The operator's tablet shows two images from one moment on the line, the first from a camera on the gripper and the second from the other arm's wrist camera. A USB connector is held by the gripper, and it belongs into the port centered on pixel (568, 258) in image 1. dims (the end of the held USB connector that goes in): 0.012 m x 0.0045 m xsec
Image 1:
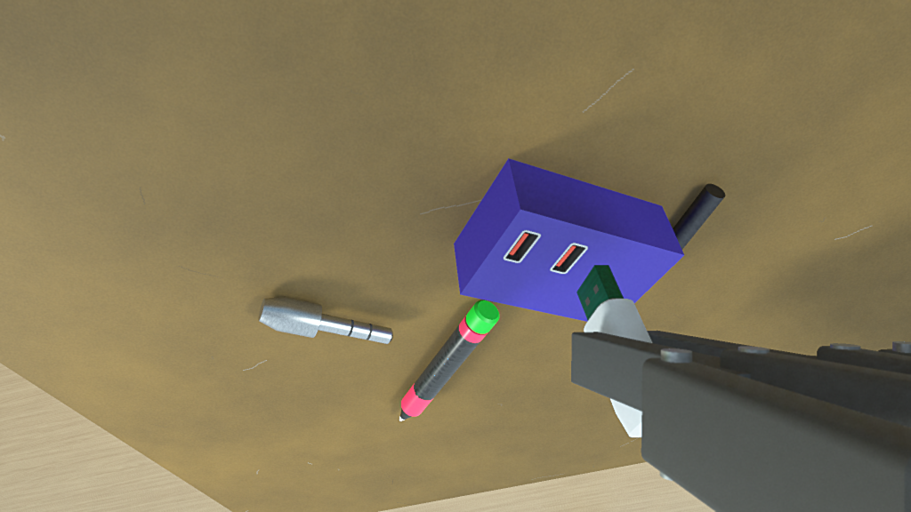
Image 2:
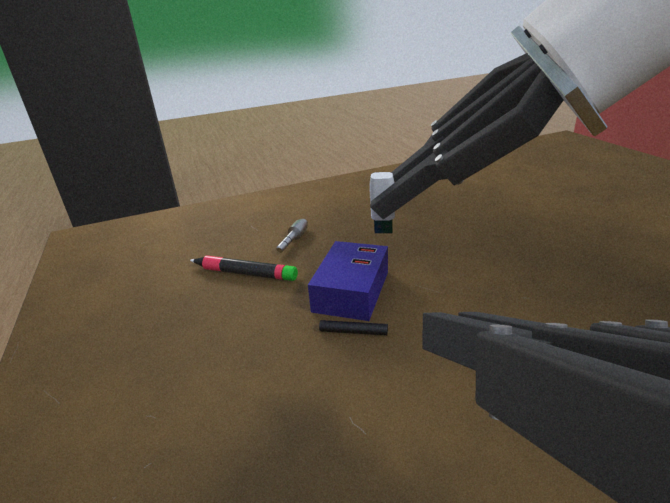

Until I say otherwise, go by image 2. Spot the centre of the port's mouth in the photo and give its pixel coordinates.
(361,261)
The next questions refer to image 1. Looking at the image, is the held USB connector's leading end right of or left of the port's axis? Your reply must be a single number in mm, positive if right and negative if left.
4.8
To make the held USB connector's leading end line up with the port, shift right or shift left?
left
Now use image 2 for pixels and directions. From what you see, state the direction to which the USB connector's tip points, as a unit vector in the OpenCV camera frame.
[0.10, 0.80, 0.59]
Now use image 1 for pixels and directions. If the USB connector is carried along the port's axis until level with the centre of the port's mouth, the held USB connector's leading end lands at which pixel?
(574,222)
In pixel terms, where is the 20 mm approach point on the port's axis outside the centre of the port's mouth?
(583,310)
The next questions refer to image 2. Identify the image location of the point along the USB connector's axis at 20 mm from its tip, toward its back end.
(382,206)
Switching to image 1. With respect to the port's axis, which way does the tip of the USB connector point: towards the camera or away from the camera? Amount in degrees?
4° towards
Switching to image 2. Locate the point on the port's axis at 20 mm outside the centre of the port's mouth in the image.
(360,236)
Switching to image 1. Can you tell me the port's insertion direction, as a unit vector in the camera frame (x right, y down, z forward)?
[-0.09, -0.74, 0.67]
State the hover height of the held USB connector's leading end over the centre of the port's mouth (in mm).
21.2
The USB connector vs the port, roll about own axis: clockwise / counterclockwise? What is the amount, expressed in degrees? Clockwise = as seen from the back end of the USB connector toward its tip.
10° counterclockwise
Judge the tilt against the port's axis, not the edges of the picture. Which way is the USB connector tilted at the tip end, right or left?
Left
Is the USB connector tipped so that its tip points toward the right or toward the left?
Its tip points toward the left.
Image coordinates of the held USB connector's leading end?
(592,278)
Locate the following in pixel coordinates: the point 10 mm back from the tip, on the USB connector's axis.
(605,308)
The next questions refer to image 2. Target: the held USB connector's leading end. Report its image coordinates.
(383,231)
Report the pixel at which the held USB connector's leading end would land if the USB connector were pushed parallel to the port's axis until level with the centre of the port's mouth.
(383,258)
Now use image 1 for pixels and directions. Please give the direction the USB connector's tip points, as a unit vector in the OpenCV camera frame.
[-0.19, -0.76, 0.62]
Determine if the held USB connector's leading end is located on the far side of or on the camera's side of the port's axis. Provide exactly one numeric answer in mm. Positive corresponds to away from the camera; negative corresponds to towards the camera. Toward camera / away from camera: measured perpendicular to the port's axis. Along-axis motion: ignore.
-15.3
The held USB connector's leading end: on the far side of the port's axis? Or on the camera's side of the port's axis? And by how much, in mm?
15.3 mm to the camera's side
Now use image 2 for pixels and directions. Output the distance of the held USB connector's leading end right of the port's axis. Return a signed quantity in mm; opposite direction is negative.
15.7
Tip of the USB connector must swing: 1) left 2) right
1
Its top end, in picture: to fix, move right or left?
right
